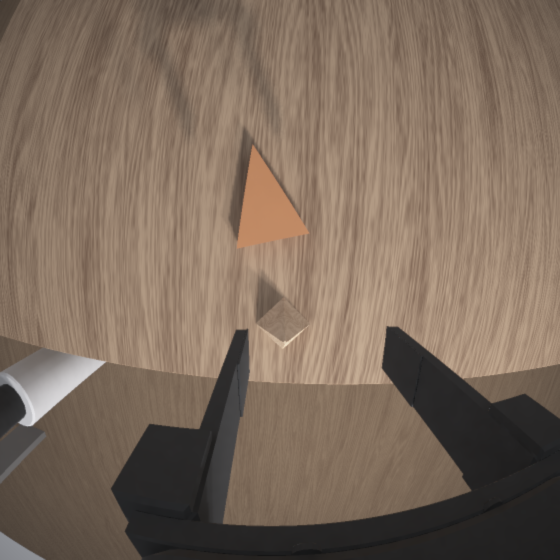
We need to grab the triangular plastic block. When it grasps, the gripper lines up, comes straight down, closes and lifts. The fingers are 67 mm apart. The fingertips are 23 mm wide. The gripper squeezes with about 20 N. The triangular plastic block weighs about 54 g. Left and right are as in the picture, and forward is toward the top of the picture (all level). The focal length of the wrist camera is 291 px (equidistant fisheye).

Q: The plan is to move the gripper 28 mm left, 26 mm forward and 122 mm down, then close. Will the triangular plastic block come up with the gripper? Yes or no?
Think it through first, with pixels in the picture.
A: Open fingertips: [228, 267] and [304, 266]
Their height above the table: 12 mm
Way in: clear.
Between the pads: nothing. They close 5 mm to the side of it.
Answer: No
